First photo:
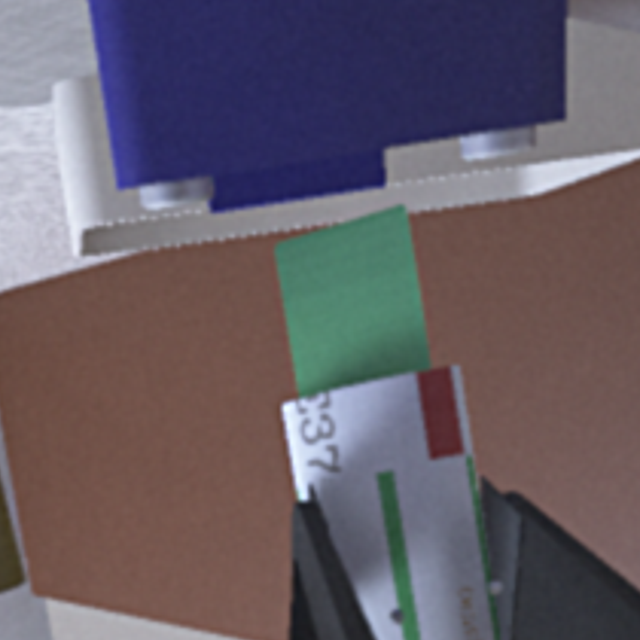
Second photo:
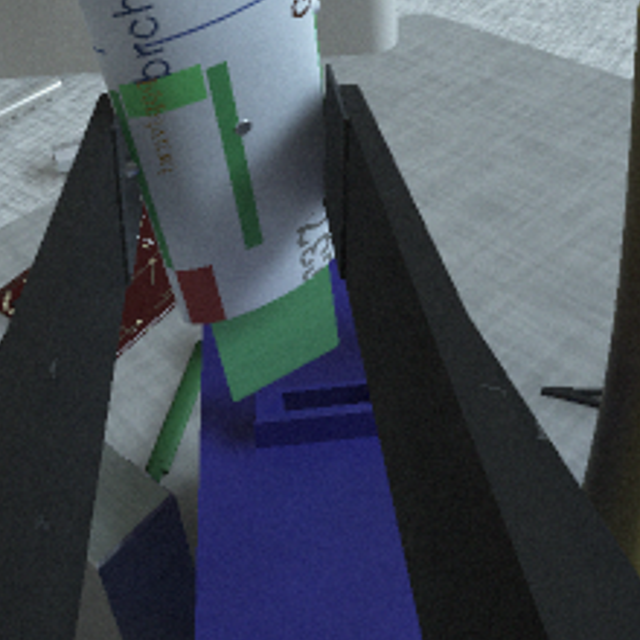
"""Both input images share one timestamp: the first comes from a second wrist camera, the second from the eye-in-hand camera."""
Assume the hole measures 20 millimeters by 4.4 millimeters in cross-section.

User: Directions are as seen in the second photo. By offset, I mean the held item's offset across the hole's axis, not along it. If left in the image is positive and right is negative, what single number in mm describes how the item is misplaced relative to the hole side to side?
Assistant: +6 mm
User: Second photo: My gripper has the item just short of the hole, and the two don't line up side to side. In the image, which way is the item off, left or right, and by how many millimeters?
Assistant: Left, 6 mm
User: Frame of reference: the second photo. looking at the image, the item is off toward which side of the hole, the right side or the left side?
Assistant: the left side
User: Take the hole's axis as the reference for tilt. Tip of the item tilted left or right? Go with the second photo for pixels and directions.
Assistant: Right
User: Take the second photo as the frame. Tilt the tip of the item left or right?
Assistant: Left
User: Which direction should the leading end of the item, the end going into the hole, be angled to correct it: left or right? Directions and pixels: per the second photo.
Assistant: left
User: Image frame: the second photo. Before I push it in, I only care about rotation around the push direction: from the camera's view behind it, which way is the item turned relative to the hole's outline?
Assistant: Counterclockwise
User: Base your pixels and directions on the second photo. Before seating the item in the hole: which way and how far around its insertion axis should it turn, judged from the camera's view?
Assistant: clockwise 24°
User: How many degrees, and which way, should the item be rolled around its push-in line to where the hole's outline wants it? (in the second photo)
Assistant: 24° clockwise.
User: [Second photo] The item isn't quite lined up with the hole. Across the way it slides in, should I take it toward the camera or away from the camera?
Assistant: toward
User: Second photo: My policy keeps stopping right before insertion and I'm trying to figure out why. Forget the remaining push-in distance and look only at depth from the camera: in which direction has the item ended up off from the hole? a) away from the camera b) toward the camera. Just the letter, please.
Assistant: a
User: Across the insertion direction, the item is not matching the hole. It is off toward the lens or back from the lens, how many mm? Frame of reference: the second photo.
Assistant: Back from the lens, 3 mm.
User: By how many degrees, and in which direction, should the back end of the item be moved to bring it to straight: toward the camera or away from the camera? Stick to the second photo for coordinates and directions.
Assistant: 19°, away from the camera
